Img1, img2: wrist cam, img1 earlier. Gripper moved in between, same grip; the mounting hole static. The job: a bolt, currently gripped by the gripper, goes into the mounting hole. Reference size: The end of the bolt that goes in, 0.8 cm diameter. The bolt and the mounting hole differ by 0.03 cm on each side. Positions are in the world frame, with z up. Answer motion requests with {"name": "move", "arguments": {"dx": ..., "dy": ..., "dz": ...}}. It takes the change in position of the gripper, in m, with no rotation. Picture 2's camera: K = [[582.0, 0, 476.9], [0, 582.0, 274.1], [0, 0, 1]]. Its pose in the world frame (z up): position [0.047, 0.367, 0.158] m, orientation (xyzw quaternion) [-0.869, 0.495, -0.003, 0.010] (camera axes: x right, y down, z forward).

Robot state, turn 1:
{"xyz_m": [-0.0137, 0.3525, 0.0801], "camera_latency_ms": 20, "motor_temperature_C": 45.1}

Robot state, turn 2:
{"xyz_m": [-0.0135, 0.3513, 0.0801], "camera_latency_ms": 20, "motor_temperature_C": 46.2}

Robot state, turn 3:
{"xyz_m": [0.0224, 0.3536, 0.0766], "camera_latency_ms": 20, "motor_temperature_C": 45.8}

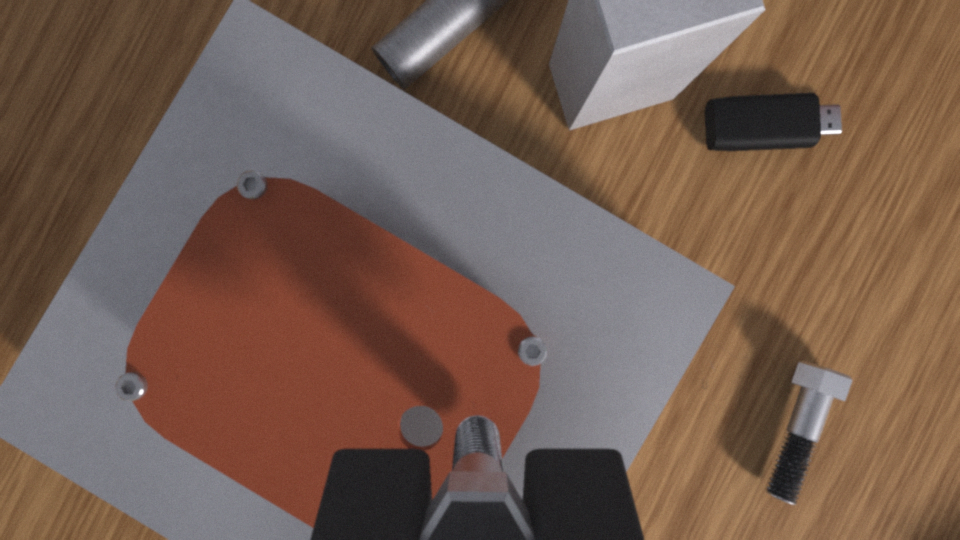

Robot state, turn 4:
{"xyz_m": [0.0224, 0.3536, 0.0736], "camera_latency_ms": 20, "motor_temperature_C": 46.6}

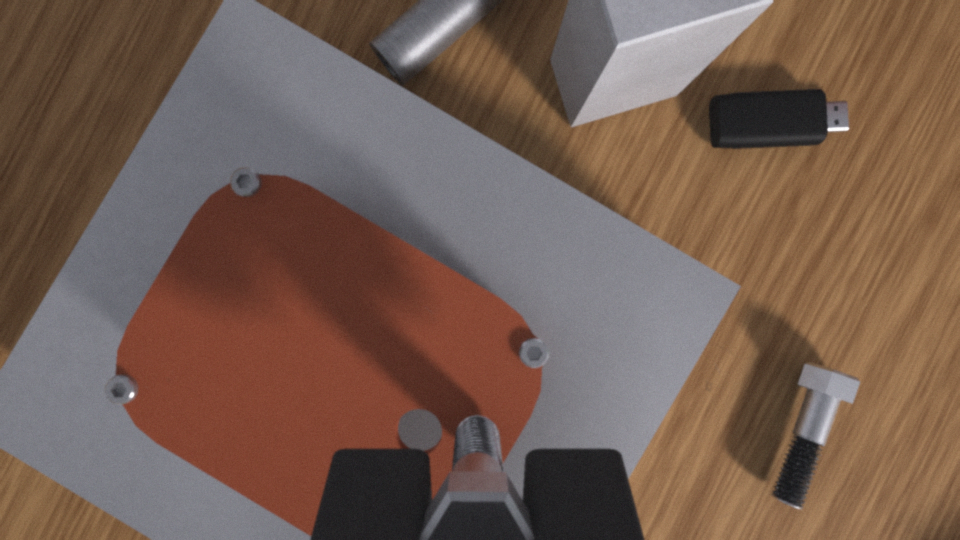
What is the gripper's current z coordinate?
0.0736
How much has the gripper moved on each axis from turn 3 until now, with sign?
[0.0000, 0.0000, -0.0030]
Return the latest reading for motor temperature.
46.6 C
